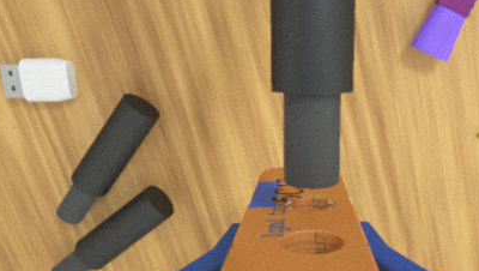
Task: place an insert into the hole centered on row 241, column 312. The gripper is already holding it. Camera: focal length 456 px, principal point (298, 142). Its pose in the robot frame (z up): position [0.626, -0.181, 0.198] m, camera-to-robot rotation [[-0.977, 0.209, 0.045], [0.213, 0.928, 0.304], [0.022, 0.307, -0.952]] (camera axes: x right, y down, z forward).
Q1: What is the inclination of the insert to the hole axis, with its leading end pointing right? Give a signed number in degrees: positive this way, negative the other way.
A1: -1
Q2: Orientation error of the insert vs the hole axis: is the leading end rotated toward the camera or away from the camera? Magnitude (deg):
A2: away, 2 deg
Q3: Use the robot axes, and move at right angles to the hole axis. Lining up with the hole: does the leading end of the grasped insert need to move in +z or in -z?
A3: +z
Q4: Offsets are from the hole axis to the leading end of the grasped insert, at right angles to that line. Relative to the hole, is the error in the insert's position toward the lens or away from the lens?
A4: Away from the lens
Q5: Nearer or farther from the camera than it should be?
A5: farther
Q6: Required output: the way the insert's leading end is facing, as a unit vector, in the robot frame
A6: [0.21, 0.97, 0.13]
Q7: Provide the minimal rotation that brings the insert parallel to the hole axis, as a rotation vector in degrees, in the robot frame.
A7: [2, 0, 1]
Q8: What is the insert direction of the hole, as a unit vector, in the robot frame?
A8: [0.20, 0.97, 0.16]
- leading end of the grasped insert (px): (311, 181)
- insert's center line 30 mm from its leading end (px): (312, 38)
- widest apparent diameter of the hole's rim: 64 px
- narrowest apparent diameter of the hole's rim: 23 px
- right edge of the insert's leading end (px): (338, 181)
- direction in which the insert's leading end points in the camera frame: [0.00, 0.98, 0.18]
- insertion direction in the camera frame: [0.01, 0.99, 0.15]
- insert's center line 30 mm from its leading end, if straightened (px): (310, 38)
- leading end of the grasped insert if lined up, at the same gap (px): (312, 196)
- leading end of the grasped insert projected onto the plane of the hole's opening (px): (311, 221)
